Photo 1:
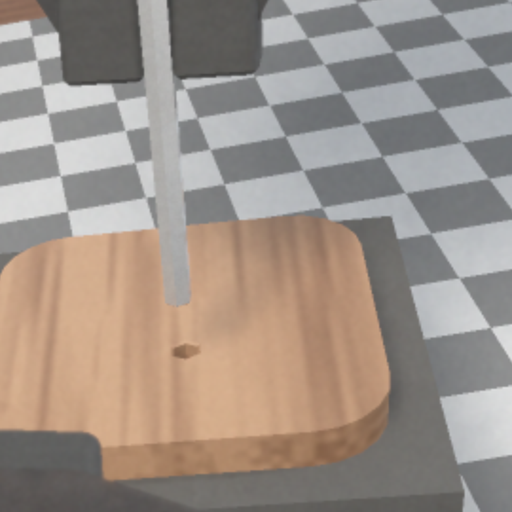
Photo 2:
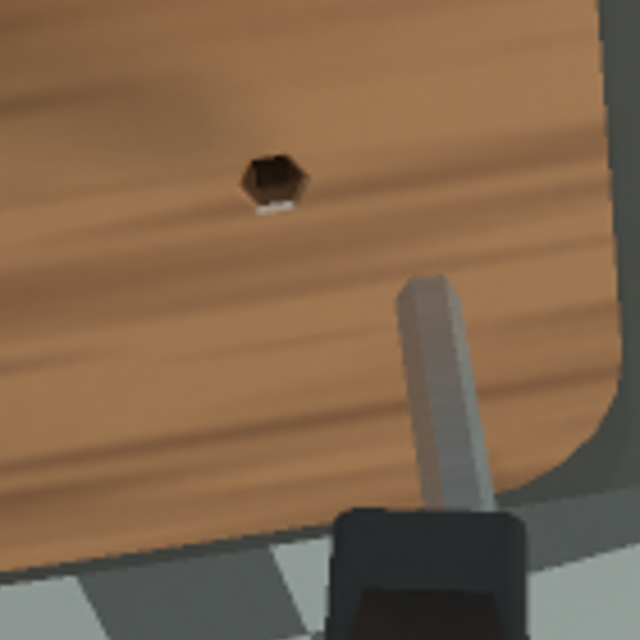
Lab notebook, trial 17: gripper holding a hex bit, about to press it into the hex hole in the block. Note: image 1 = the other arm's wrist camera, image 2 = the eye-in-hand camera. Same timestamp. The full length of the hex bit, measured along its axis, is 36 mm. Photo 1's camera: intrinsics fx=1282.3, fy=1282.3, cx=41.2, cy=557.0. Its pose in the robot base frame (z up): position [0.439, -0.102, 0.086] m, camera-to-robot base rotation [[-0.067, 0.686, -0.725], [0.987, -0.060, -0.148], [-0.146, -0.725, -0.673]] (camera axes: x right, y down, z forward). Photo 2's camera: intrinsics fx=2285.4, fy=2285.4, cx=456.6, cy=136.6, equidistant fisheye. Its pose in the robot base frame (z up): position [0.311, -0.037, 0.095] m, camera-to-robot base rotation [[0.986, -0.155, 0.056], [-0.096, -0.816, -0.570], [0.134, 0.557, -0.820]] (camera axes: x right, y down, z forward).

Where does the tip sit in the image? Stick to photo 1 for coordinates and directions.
x=178, y=300
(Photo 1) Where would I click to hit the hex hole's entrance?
x=185, y=349
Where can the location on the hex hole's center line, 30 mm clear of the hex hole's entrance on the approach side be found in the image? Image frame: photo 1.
x=165, y=112
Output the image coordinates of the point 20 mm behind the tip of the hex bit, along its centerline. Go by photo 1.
x=164, y=127
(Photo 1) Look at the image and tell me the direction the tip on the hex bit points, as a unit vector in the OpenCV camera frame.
[0.14, 0.74, 0.65]
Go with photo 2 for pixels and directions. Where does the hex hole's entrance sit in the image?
x=271, y=184
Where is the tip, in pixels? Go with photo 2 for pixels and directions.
x=426, y=295
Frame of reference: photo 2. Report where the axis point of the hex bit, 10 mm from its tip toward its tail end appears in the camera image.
x=447, y=431
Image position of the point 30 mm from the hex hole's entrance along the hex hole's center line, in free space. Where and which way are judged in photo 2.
x=321, y=590
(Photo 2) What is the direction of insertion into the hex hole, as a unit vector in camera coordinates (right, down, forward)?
[-0.13, -0.56, 0.82]
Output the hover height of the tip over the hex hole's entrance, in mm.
11
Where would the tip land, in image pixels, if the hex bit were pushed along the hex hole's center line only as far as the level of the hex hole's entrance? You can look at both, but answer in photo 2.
x=400, y=165
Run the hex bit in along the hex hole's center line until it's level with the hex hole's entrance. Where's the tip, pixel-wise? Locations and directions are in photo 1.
x=185, y=382
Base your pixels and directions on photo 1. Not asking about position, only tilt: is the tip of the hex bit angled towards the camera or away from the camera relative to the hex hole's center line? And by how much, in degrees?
2° towards
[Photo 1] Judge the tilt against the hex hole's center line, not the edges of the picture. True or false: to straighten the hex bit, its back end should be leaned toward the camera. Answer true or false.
true
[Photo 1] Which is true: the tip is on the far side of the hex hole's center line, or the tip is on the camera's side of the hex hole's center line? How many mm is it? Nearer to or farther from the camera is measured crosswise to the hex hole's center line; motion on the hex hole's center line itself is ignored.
7 mm to the camera's side
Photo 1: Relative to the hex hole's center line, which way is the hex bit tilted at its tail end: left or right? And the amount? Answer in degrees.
0°
